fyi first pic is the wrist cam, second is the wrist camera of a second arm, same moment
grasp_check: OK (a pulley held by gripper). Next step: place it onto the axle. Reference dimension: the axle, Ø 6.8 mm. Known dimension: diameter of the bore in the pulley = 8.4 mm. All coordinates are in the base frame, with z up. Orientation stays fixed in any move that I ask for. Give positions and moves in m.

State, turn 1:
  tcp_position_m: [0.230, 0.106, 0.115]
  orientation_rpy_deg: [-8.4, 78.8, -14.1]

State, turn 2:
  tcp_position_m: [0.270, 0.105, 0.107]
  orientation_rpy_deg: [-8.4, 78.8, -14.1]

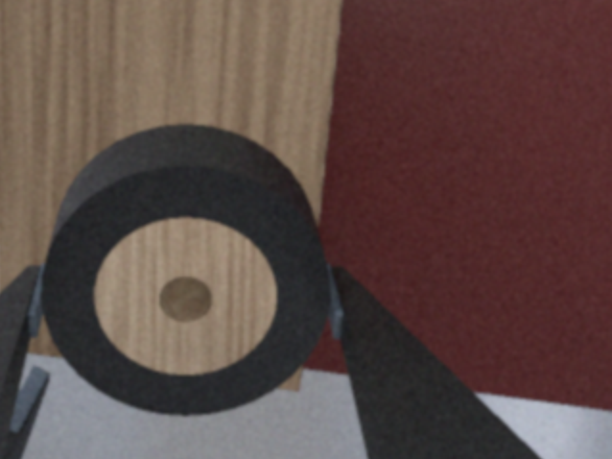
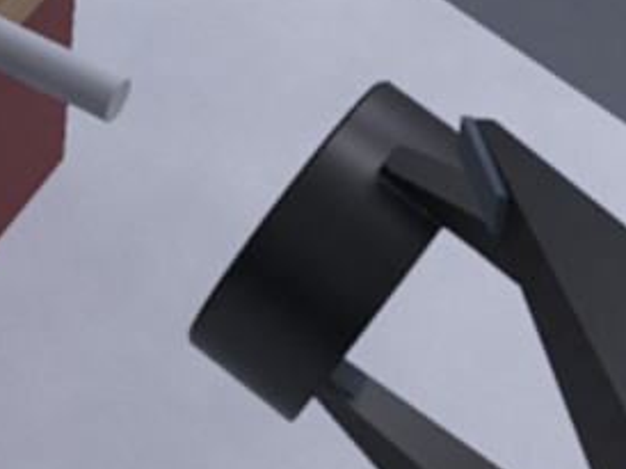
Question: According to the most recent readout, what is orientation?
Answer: [-8.4, 78.8, -14.1]
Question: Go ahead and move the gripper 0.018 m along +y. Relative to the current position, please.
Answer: [0.000, 0.018, 0.000]
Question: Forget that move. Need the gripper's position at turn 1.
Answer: [0.230, 0.106, 0.115]
